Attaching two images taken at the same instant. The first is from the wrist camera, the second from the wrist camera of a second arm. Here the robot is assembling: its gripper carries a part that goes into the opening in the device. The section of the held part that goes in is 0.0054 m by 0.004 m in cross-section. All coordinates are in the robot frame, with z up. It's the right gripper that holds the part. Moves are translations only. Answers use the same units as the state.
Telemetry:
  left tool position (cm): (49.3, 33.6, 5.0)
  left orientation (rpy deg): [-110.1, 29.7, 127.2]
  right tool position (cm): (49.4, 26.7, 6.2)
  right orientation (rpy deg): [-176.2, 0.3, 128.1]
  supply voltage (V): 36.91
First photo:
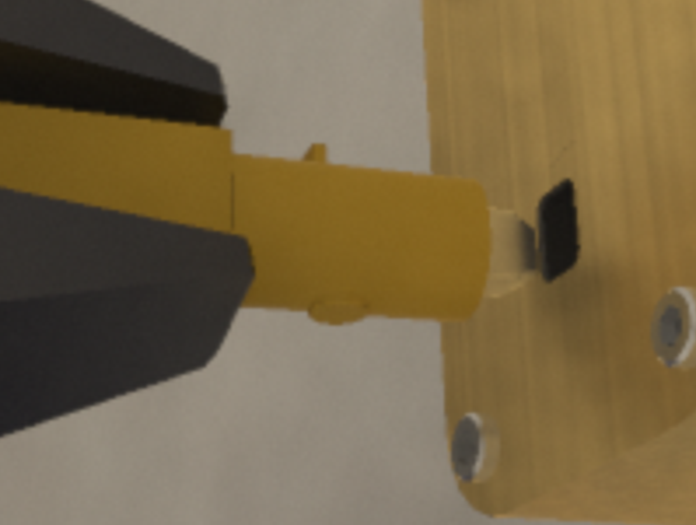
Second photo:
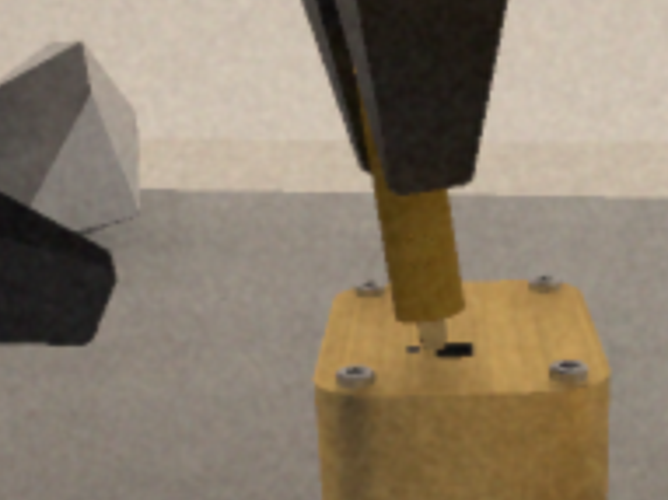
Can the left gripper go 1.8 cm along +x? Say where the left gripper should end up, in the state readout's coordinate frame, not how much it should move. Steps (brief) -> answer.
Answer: Now at (49.3, 33.6, 5.0)
Move by (1.8, 0.0, 0.0)
x: 49.3 + 1.8 = 51.1
y: 33.6 + 0.0 = 33.6
z: 5.0 + 0.0 = 5.0
Final answer: (51.1, 33.6, 5.0)
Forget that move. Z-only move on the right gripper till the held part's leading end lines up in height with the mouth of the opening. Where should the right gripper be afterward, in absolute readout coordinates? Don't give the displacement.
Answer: (49.4, 26.7, 6.1)
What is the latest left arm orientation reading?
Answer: [-110.1, 29.7, 127.2]
